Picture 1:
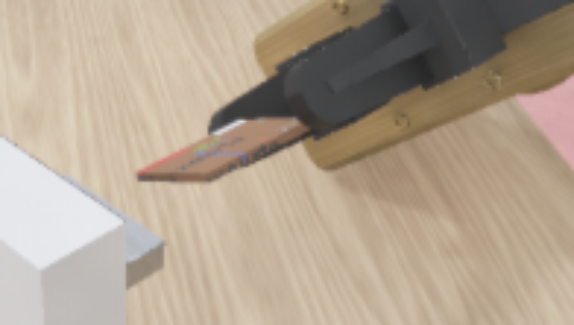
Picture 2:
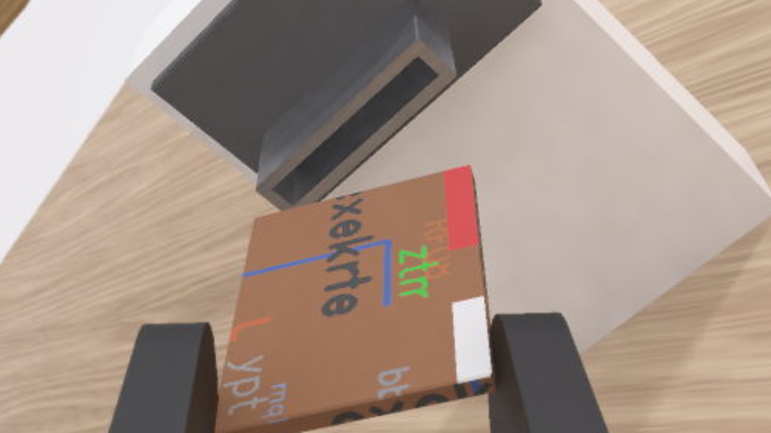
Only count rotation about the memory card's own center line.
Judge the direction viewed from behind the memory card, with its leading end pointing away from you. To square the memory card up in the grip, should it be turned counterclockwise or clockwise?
Clockwise

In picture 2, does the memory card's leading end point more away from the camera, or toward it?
Away
